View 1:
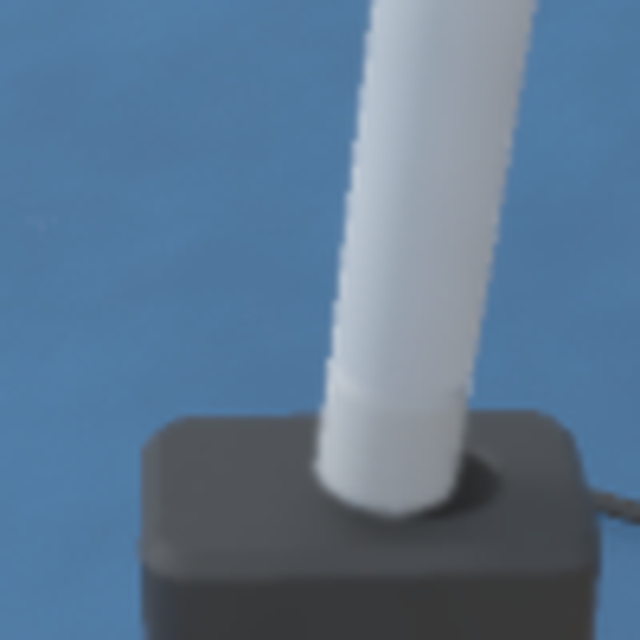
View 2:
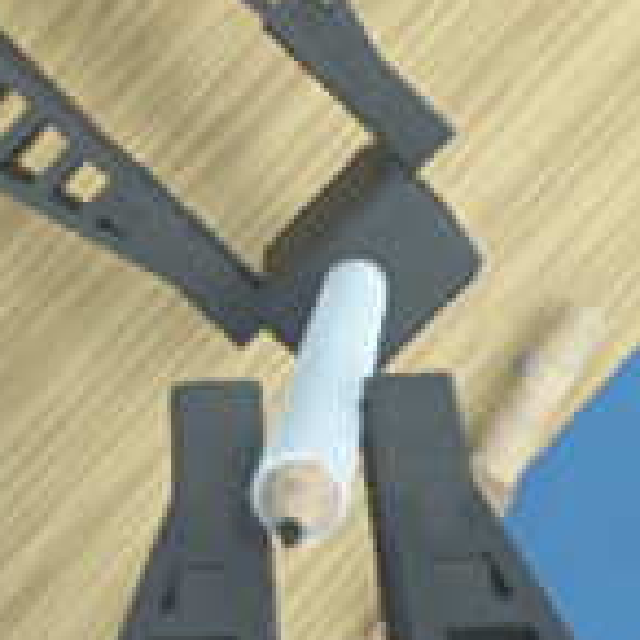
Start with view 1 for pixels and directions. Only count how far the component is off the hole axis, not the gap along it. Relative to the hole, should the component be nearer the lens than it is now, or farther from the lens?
Farther
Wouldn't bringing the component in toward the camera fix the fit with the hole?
No
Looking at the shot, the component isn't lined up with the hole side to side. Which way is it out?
Left
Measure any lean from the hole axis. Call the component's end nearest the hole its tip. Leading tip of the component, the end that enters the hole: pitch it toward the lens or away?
Toward the lens
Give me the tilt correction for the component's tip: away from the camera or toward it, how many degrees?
Toward the camera, 3°
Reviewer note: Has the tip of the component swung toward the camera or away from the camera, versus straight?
The tip has swung 3° away from the camera.
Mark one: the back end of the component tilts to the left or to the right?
right
